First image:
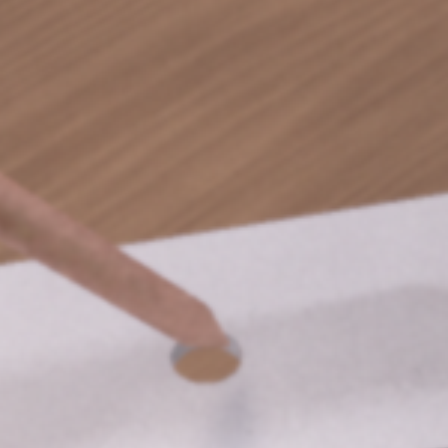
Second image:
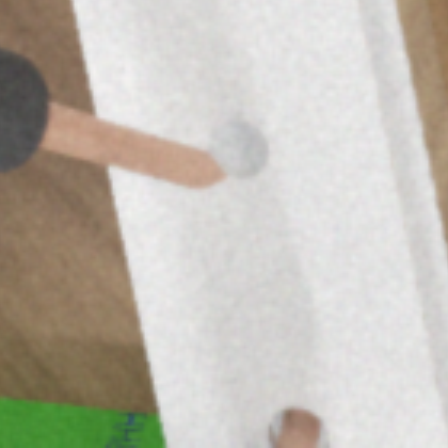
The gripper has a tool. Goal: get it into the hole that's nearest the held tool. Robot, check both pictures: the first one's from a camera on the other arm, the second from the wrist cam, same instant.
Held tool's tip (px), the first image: (227, 344)
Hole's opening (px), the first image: (206, 356)
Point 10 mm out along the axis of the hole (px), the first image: (200, 270)
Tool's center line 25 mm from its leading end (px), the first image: (43, 233)
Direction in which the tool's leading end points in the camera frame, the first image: [0.51, 0.25, 0.82]
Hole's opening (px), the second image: (238, 149)
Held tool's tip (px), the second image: (224, 177)
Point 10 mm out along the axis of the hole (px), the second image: (224, 193)
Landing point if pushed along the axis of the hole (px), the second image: (228, 166)
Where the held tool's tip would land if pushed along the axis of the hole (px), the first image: (228, 365)
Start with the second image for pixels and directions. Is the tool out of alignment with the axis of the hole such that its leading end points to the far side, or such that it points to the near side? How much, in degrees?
Far side, 22°
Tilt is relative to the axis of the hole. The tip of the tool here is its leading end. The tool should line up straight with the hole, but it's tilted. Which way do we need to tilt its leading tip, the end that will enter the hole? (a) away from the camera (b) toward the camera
b
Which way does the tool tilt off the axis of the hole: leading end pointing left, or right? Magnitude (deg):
Right, 26°
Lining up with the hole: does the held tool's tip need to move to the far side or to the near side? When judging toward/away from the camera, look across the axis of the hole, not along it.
Near side
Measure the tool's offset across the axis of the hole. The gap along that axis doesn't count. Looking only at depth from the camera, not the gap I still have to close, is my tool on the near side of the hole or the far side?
It's on the far side.
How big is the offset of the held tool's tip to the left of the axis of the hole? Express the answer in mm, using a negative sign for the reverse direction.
0.4
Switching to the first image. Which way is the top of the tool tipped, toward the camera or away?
toward
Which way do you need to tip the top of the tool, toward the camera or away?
away
